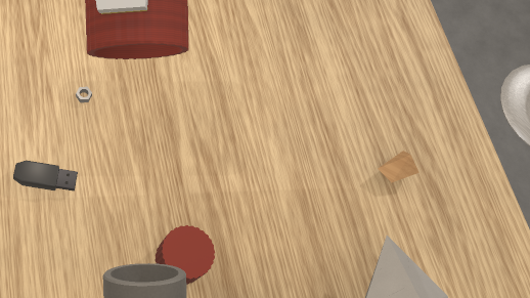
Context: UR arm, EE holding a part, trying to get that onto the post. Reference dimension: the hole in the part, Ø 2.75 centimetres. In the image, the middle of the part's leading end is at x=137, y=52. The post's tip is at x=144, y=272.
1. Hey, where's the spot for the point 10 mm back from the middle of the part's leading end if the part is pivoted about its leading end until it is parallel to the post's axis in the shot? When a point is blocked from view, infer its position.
x=136, y=19
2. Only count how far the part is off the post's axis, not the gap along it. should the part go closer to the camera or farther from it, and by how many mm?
closer to the camera, 4 mm
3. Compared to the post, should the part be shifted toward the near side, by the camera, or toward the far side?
Toward the near side, 4 mm.
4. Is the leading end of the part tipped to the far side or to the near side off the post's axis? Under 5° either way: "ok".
ok
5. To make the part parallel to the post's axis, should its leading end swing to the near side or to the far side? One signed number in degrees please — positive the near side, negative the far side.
0
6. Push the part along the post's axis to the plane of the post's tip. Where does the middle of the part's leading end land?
x=143, y=269
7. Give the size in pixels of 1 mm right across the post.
3.3
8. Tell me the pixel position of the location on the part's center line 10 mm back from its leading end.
x=136, y=19
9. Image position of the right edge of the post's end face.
x=184, y=272
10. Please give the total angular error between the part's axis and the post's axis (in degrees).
0
